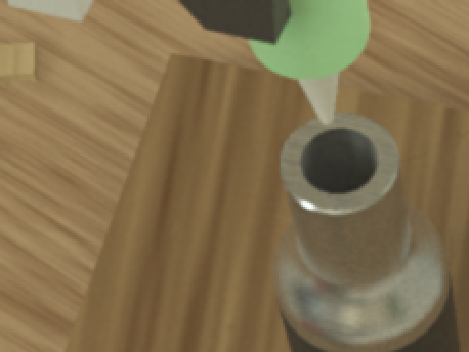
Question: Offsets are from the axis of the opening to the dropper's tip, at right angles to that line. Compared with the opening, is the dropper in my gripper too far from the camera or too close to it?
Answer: It's too far from the camera.

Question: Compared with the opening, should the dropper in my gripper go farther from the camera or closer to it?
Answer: It should go closer to the camera.
